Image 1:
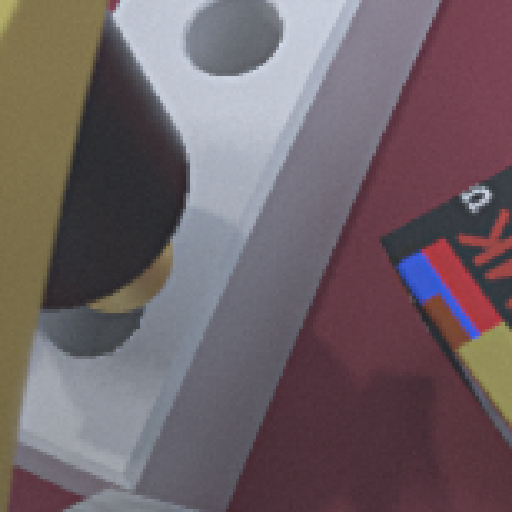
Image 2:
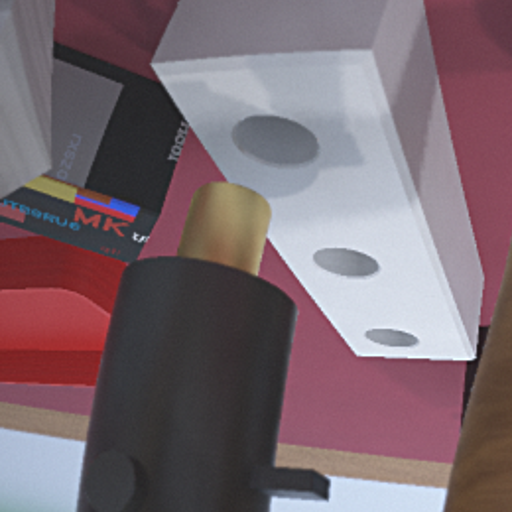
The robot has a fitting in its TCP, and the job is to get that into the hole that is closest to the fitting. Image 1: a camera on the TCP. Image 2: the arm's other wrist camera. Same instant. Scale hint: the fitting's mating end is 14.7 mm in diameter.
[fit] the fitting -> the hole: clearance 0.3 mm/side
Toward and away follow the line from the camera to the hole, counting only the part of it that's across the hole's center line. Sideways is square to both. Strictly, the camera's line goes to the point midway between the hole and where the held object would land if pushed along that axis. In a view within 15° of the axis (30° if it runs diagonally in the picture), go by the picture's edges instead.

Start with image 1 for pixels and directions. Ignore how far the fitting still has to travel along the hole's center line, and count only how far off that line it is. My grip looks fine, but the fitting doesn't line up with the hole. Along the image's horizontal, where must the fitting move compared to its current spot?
To the left of it.
